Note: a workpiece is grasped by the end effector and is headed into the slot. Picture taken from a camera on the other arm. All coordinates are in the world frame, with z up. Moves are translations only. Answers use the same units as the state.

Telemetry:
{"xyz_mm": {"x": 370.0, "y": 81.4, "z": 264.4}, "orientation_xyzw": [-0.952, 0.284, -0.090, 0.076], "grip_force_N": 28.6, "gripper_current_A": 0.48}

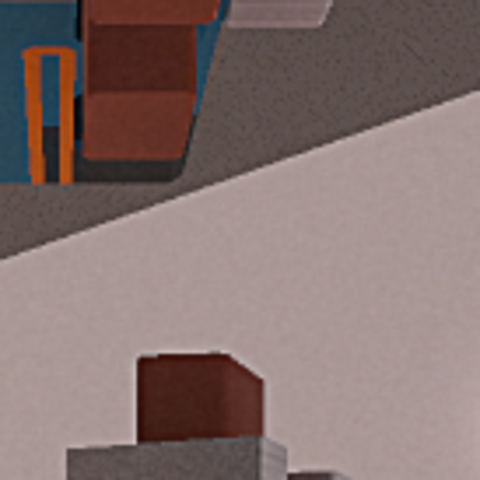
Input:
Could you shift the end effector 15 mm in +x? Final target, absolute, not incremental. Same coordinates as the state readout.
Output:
{"x": 385.0, "y": 81.4, "z": 264.4}
